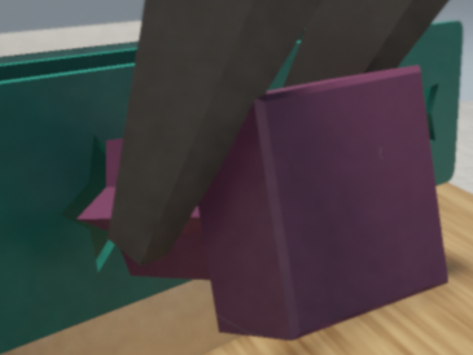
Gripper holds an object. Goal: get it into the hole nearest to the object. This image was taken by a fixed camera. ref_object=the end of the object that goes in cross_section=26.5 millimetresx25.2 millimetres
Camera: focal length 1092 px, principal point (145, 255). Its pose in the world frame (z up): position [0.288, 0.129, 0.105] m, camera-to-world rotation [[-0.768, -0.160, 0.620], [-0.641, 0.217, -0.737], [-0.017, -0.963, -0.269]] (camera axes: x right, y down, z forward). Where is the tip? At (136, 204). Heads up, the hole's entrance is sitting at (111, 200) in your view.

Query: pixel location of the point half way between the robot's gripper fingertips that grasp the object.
(205, 224)

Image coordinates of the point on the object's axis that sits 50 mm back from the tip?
(319, 198)

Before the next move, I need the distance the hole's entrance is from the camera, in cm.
21.6 cm

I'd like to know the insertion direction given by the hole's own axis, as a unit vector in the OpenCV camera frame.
[-0.77, -0.16, 0.62]

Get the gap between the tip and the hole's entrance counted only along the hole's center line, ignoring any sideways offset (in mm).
6.3 mm

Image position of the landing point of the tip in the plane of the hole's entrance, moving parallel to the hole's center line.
(111, 200)

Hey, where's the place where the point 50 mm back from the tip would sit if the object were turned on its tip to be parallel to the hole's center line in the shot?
(366, 243)

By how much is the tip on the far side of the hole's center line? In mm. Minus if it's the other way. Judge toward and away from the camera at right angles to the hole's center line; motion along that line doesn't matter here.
0.1

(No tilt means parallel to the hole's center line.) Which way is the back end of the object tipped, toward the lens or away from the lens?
Toward the lens

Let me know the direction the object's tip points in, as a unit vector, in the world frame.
[0.95, -0.23, -0.19]

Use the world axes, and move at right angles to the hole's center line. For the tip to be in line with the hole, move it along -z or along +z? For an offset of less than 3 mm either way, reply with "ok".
ok

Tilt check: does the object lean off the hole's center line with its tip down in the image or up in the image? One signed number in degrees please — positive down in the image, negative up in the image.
7

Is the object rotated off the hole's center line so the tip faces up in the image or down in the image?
Down

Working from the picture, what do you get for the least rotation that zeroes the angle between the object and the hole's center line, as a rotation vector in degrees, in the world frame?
[0, -11, 13]
